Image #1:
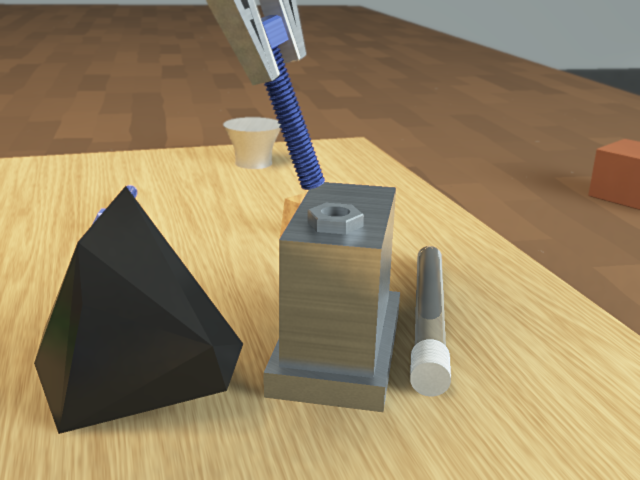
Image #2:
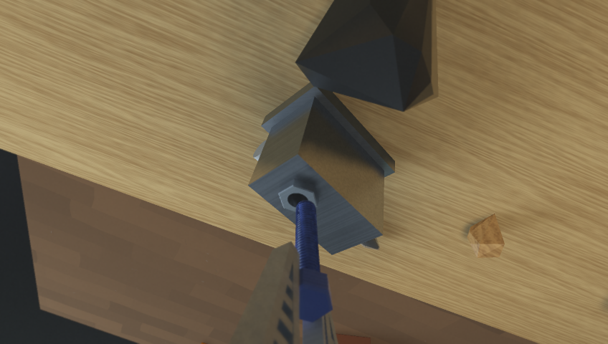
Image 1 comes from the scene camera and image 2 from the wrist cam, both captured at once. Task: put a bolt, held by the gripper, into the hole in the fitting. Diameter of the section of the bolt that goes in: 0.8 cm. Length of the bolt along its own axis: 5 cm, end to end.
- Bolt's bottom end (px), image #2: [305, 208]
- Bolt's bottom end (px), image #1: [313, 184]
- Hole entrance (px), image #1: [335, 211]

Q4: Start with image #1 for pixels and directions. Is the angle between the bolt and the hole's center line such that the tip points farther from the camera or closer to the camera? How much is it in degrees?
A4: Farther, 2.5°

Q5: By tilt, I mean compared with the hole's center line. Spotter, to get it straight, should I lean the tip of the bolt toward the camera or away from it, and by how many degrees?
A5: Toward the camera, 2.5°
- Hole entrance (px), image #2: [297, 200]

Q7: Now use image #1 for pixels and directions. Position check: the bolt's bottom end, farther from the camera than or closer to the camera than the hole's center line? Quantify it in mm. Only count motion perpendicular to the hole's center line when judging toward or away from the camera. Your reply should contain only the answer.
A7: Farther, 0.6 mm
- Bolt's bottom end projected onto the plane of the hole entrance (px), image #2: [309, 193]
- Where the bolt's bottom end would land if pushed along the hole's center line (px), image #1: [312, 210]
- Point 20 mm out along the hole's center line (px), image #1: [337, 148]
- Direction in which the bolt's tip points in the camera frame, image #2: [-0.01, -0.43, 0.90]
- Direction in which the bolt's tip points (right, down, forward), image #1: [0.31, 0.86, 0.40]
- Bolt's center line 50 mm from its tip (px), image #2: [308, 304]
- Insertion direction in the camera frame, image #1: [-0.02, 0.92, 0.39]
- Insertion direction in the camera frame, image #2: [0.17, -0.66, 0.73]
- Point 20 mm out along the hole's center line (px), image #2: [288, 238]

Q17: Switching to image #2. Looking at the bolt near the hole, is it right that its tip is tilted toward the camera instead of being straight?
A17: No

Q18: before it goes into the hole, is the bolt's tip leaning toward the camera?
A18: no
